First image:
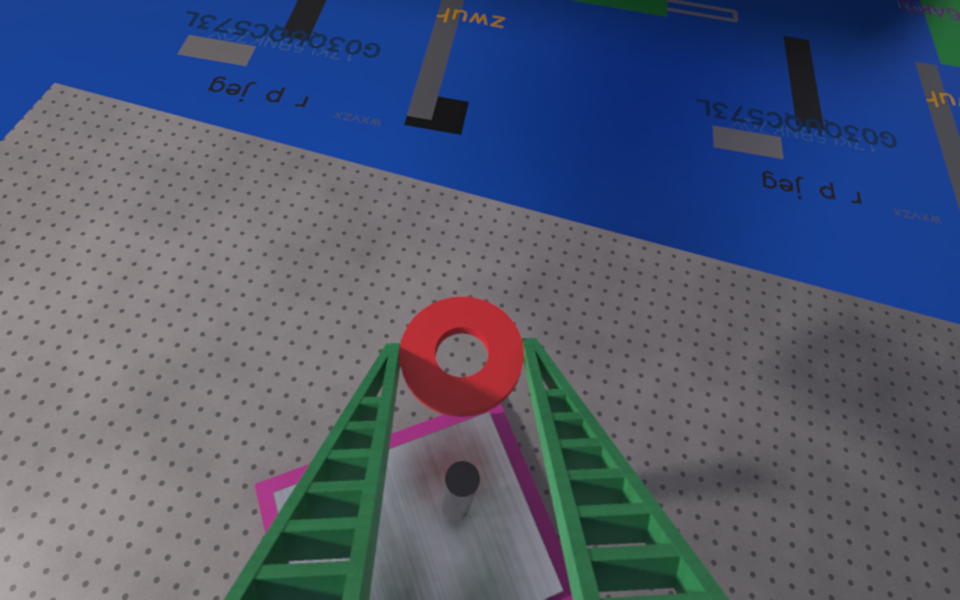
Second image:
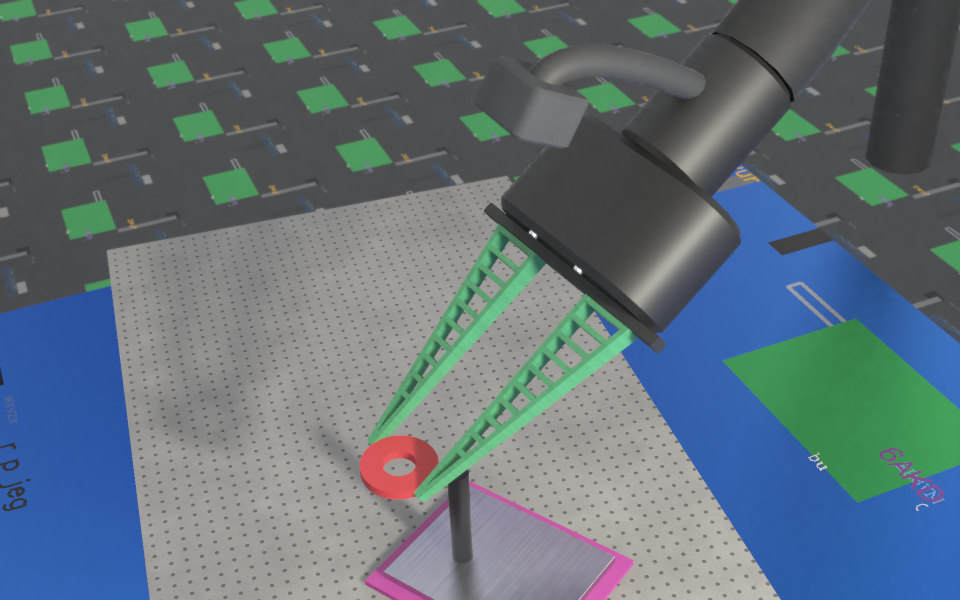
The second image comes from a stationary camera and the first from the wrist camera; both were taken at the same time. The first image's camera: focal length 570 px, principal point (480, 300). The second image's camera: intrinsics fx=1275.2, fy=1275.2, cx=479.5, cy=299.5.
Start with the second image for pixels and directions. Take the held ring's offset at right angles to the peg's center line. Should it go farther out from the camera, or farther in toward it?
Farther out from the camera, 16.5 mm.
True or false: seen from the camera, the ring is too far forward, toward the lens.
True
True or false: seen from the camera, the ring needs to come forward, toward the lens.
False
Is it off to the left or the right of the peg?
left
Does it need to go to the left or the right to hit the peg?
right
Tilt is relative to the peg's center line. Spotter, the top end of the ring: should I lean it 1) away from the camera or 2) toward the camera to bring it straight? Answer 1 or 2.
1
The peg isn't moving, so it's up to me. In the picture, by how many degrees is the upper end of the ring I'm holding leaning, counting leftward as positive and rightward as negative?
-2°
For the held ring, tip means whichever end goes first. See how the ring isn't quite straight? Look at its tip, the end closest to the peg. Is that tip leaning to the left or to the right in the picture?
Left
